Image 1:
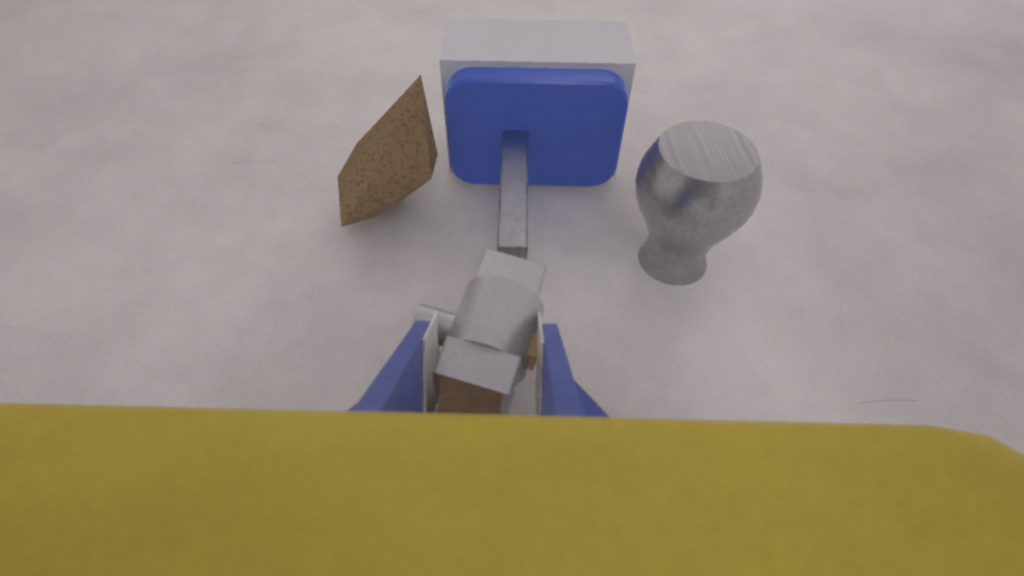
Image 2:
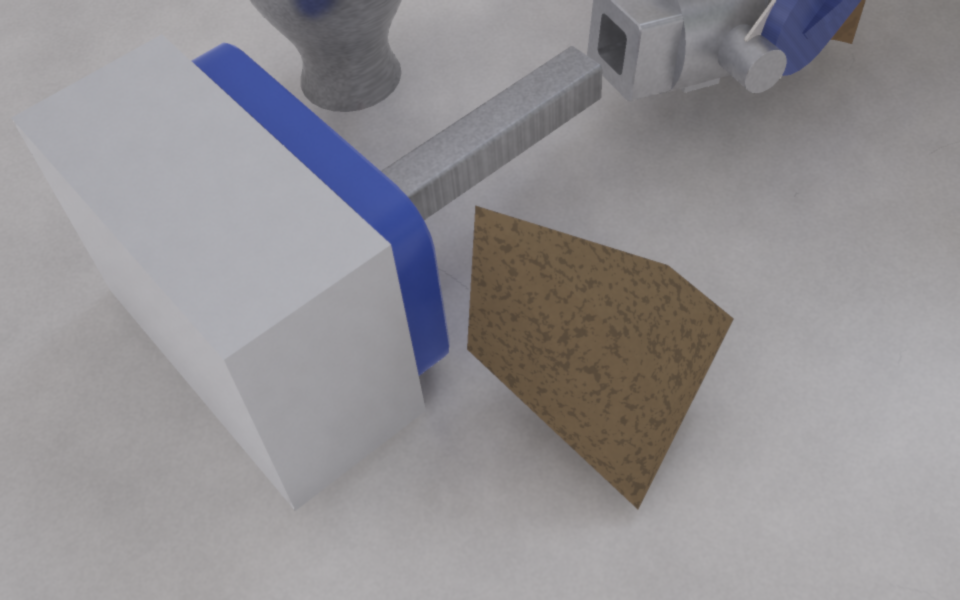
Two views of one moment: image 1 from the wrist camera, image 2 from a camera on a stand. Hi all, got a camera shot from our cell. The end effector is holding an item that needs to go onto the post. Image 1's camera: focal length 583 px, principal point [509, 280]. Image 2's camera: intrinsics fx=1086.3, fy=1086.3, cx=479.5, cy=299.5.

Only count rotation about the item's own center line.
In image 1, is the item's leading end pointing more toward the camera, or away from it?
away
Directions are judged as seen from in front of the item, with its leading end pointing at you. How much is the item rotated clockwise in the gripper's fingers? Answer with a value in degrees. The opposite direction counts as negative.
-3
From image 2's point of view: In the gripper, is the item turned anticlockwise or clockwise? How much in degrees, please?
anticlockwise, 3 deg
